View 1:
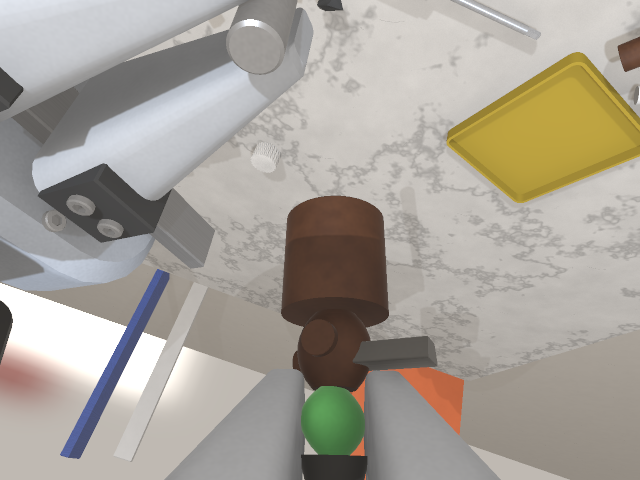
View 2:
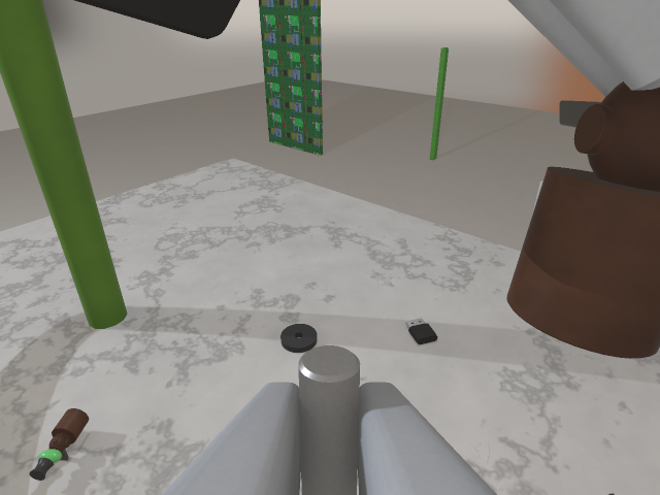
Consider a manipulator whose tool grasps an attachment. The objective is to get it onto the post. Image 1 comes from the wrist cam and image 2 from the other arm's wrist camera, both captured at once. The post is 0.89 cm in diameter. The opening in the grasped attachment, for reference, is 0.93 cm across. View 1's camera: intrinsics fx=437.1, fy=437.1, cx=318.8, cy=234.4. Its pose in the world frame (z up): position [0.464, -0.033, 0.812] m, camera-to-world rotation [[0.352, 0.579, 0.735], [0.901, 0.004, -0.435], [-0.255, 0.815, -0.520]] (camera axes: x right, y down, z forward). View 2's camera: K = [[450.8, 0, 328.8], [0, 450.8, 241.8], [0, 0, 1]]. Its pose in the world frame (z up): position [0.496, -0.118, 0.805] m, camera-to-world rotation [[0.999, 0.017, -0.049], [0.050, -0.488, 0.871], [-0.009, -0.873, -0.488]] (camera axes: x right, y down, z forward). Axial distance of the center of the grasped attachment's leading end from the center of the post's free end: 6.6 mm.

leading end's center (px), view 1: [335, 221]
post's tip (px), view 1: [254, 50]
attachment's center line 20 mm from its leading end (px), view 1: [334, 319]
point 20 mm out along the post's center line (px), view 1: [226, 140]
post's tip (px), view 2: [329, 359]
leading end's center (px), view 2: [577, 319]
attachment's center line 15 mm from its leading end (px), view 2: [616, 216]
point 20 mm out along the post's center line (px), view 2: [329, 226]
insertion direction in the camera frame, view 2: [0.00, 0.95, 0.32]
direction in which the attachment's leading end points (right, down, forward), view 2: [-0.16, 0.94, 0.32]
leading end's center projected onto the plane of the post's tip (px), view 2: [569, 361]
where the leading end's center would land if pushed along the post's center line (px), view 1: [337, 196]
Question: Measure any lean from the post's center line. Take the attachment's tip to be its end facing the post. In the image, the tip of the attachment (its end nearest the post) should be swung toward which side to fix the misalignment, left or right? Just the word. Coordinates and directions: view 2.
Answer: right
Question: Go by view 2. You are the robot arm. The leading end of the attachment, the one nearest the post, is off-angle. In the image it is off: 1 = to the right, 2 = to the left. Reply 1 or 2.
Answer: 2
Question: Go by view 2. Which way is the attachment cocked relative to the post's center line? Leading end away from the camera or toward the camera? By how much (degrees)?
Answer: 3° toward
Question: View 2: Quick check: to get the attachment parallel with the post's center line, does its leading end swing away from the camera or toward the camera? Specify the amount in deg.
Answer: 3° away
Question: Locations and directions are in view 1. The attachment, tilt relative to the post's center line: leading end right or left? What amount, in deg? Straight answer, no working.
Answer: 5° left
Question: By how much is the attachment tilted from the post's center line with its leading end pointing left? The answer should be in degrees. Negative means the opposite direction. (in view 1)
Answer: 5
